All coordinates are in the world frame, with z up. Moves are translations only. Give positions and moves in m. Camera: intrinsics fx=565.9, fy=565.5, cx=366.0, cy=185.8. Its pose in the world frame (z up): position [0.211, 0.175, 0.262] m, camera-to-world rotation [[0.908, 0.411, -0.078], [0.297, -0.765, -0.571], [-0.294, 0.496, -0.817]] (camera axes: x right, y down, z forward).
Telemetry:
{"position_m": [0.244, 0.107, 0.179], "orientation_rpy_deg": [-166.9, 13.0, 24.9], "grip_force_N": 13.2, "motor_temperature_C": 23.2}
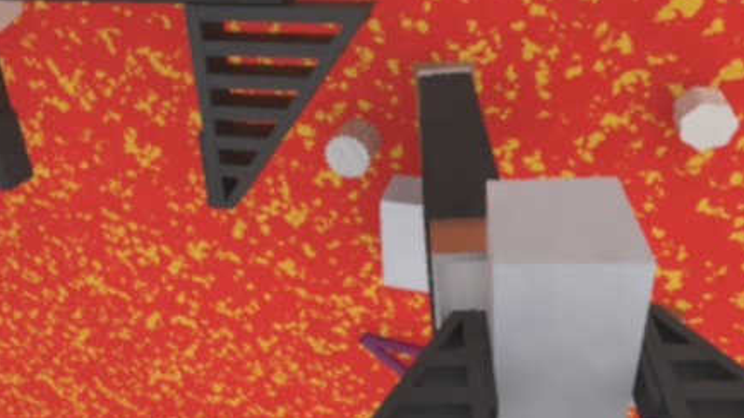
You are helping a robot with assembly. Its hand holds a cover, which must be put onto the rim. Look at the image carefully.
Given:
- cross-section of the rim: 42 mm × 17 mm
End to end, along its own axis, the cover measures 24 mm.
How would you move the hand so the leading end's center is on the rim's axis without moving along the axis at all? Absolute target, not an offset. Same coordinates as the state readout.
[0.241, 0.082, 0.182]
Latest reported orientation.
[-166.9, 13.0, 24.9]
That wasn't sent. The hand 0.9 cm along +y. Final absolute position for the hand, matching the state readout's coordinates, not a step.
[0.244, 0.116, 0.179]
